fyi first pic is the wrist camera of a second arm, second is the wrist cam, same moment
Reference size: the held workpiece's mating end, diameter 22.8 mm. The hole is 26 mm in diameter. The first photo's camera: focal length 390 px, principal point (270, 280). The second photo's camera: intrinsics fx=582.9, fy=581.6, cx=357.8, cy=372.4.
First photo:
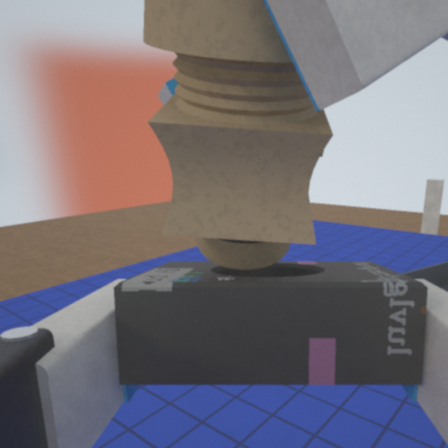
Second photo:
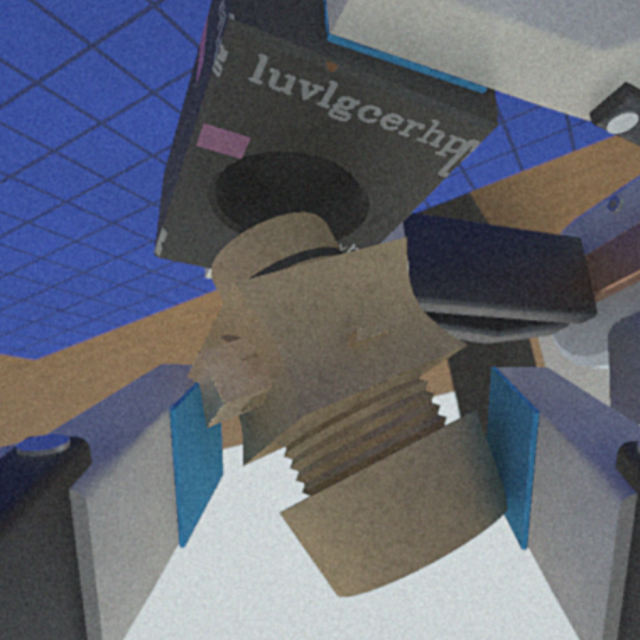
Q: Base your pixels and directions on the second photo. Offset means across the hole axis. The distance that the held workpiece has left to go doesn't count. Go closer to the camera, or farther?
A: Closer.
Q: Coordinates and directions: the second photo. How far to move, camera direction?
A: 5 mm toward the camera.
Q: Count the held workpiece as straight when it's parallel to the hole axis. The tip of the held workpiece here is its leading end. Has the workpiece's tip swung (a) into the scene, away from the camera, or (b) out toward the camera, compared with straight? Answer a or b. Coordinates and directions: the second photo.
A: b
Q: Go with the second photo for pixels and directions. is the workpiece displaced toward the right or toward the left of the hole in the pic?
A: toward the left
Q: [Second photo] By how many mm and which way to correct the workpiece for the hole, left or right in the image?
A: 4 mm right
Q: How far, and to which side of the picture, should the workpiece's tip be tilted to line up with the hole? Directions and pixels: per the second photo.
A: 28° to the right
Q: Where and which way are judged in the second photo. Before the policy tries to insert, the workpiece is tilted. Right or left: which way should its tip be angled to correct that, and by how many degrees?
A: Right, 28 degrees
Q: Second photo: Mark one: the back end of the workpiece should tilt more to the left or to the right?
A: left
